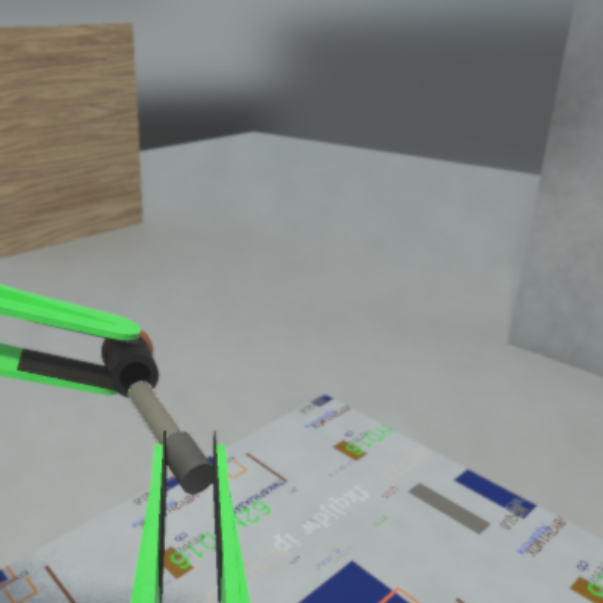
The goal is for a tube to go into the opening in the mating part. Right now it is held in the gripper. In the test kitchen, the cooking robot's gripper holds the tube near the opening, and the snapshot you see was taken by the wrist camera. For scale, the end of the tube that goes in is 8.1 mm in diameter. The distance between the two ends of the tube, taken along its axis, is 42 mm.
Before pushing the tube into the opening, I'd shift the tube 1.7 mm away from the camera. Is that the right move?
Not yet. That move goes the wrong way. Swing the tube's rear end 10.6° left and 12.8° toward the camera, pivoting on its tip. Move the tube 1.7 mm toward the camera. Then guide it straight in.

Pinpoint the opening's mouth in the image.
[135, 376]

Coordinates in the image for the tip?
[138, 391]

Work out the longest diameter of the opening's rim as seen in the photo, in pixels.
32 px

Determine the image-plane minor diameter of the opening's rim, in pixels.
29 px

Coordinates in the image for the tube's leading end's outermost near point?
[136, 382]

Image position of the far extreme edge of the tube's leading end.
[141, 400]

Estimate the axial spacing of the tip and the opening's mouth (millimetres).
6.7 mm

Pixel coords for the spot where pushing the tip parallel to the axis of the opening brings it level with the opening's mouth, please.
[135, 382]
